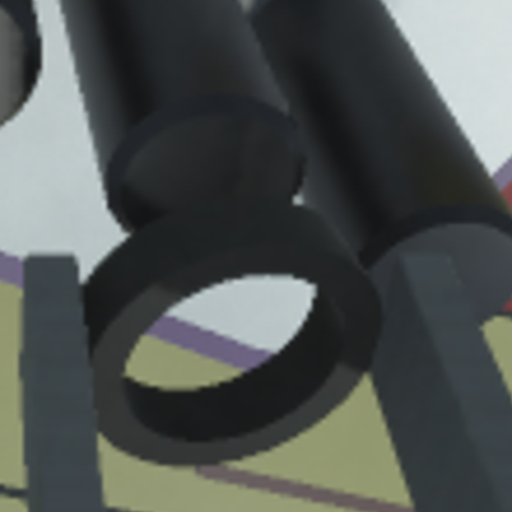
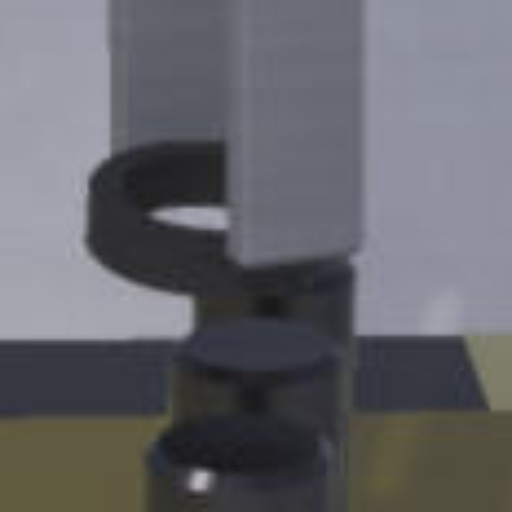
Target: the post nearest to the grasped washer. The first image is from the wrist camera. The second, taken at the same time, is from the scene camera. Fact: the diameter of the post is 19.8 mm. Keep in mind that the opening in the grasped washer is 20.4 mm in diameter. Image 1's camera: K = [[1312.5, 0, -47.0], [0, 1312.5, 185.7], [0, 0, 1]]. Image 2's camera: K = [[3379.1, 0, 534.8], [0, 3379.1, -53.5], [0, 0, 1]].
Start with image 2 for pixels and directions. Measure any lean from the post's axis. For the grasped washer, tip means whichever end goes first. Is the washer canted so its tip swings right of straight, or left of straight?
Left

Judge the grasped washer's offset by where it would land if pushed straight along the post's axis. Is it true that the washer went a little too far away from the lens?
No

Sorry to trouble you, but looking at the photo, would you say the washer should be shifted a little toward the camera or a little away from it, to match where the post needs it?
away

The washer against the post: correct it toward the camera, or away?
away

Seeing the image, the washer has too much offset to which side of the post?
The left

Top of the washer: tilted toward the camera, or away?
Toward

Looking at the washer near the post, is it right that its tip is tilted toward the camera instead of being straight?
No

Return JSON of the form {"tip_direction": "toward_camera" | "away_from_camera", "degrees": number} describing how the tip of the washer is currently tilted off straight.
{"tip_direction": "away_from_camera", "degrees": 6}
